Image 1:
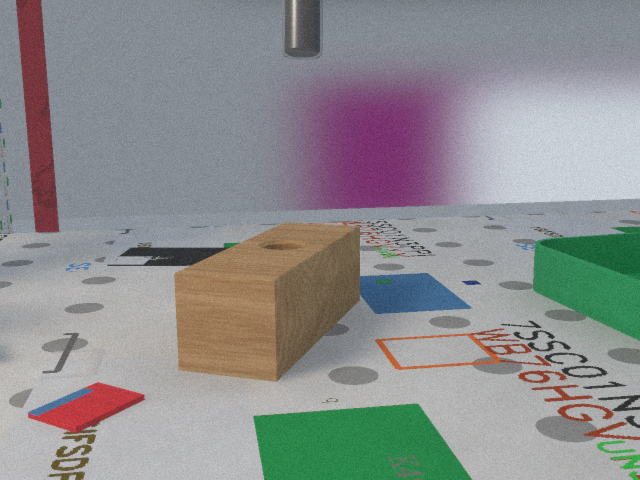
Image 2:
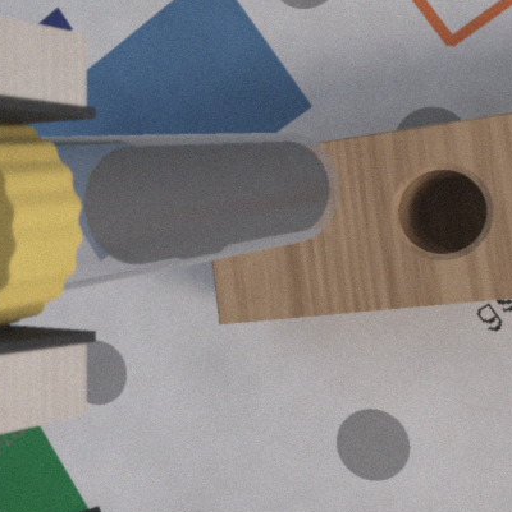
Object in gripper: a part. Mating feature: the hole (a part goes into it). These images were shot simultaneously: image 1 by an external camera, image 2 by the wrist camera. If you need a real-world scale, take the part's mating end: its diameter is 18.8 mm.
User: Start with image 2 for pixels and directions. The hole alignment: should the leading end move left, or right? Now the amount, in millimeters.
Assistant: right, 15.3 mm
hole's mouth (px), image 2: [441, 211]
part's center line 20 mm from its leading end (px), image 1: [302, 11]
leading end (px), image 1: [302, 55]
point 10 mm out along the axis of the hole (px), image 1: [283, 223]
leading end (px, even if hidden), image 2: [289, 188]
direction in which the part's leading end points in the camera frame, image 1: [-0.01, 1.00, -0.02]
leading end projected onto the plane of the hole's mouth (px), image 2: [374, 198]
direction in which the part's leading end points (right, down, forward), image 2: [0.59, -0.07, 0.81]
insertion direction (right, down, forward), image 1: [0.01, 0.98, 0.19]
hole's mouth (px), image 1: [283, 244]
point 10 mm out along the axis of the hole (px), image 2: [436, 211]
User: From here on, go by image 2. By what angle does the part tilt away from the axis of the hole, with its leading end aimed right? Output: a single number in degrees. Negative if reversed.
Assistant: 11
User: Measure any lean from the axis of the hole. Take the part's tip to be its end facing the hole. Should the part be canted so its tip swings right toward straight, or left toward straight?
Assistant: Left
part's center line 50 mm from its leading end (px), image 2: [127, 206]
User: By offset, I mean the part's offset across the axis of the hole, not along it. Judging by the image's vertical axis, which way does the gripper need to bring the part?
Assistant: Down
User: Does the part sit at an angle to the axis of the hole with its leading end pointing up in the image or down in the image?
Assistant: up
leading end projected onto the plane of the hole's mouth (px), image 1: [304, 239]
